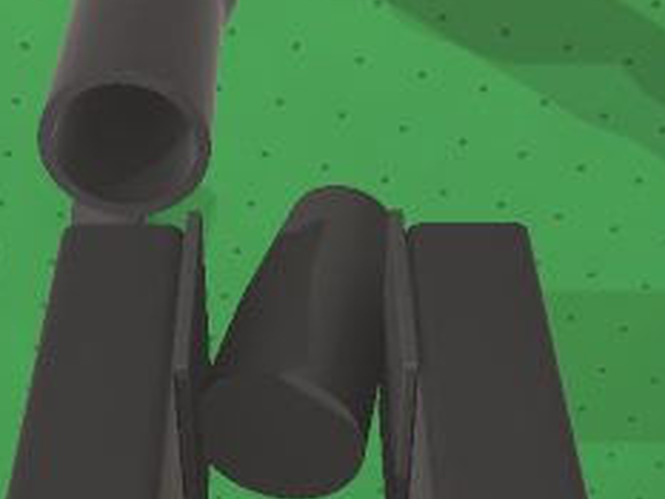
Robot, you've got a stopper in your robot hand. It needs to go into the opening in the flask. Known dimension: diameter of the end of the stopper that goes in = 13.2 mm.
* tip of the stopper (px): (342, 230)
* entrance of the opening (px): (124, 145)
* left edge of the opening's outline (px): (52, 141)
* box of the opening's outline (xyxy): [52, 83, 195, 204]
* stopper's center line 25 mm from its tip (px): (285, 413)
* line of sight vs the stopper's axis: 38°
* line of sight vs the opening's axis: 33°
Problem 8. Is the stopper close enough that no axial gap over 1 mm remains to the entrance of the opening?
no
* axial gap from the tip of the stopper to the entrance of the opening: 8 mm
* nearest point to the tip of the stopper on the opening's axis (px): (116, 190)
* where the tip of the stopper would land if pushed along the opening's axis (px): (339, 184)
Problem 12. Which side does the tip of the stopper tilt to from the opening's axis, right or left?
right
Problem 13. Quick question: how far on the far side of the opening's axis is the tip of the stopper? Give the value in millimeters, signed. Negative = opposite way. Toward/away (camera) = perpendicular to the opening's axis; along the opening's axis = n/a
3
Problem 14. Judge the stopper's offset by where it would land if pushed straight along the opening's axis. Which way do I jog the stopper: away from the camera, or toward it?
toward
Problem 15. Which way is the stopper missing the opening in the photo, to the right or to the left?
It's missing it to the right.
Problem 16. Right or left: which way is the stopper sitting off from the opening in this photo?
right
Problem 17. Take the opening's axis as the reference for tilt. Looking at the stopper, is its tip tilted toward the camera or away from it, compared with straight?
toward
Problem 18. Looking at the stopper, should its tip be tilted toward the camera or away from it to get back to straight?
away
